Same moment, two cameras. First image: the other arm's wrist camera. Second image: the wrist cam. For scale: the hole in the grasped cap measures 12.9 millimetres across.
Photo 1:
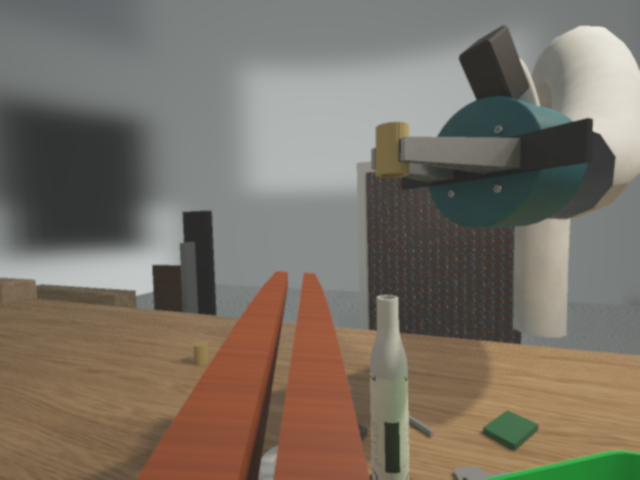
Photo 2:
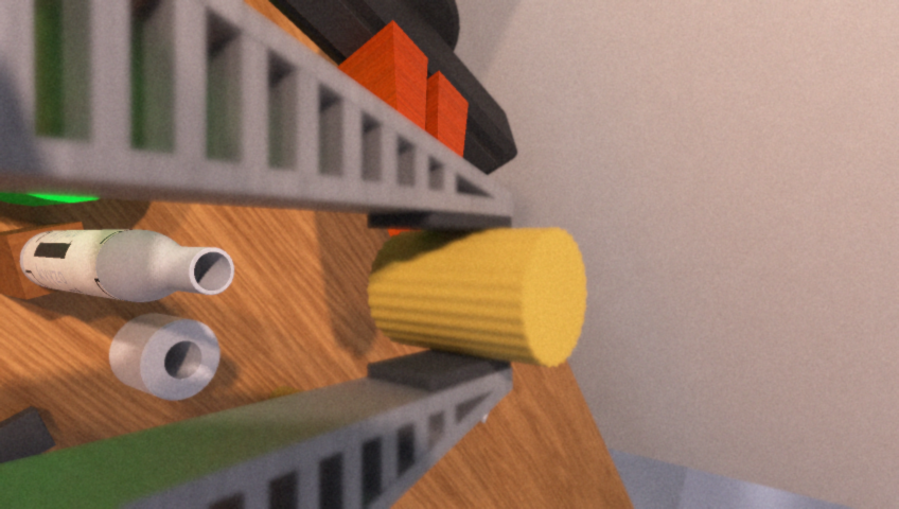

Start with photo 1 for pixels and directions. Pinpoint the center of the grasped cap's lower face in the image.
(392, 175)
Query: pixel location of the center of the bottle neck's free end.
(387, 297)
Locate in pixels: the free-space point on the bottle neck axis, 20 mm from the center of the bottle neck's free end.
(386, 262)
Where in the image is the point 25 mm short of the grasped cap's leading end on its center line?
(392, 130)
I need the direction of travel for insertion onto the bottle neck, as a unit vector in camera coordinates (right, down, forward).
[0.03, 1.00, 0.05]
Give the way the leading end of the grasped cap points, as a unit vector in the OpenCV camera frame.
[0.01, 1.00, 0.05]
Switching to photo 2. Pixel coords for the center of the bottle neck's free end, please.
(213, 271)
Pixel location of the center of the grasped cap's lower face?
(409, 287)
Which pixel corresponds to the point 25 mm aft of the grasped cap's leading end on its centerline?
(545, 296)
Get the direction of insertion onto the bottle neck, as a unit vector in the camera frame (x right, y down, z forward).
[-0.79, -0.02, 0.61]
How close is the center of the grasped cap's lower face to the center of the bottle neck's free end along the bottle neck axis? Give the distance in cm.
6.91 cm
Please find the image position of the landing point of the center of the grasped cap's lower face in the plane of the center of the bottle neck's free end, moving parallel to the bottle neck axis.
(194, 270)
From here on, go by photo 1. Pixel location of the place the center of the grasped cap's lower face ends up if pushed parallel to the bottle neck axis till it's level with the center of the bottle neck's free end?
(394, 296)
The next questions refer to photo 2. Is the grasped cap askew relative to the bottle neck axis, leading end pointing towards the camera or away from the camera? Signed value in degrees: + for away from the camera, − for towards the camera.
0.9
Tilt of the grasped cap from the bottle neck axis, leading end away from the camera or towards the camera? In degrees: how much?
Away, 0.9 degrees
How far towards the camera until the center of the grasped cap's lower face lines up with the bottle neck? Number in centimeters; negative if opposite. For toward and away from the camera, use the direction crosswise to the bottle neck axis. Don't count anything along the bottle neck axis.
-0.48
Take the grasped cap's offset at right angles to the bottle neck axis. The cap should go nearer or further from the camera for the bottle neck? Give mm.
Further, 4.8 mm.
